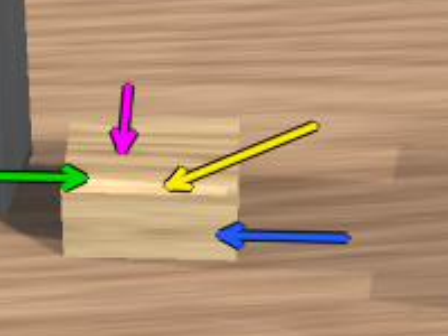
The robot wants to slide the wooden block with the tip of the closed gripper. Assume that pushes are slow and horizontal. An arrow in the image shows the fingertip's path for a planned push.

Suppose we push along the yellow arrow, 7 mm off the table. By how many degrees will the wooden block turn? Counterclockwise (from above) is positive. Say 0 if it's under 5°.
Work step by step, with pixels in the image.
The push goes from (314, 126) to (169, 185).
In the image, it goes mostly left.
The center of mass is at (152, 187). Projected to the push's height, it's at (152, 192).
The push's line passes through the center of mass.
Pushing left, through the center of mass, slides it with almost no turn.
Answer: 0
